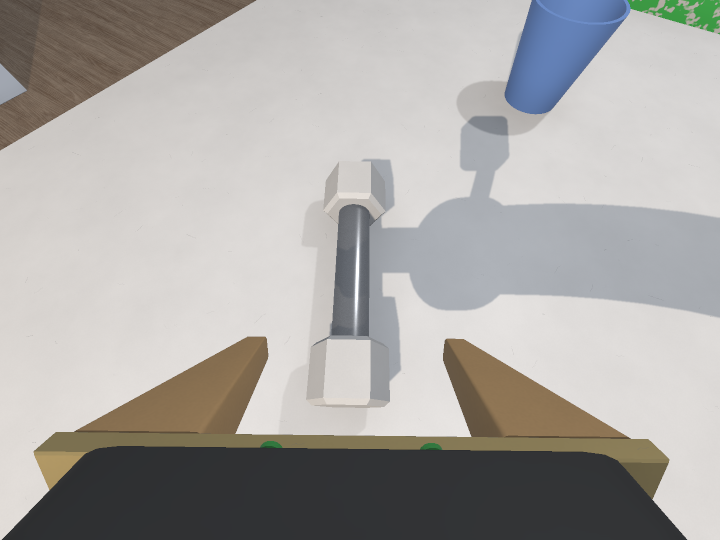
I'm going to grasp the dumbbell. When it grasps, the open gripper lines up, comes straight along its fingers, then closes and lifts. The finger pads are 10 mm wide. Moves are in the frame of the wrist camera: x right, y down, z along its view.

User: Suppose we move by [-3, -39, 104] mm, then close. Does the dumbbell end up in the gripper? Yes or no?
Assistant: Yes
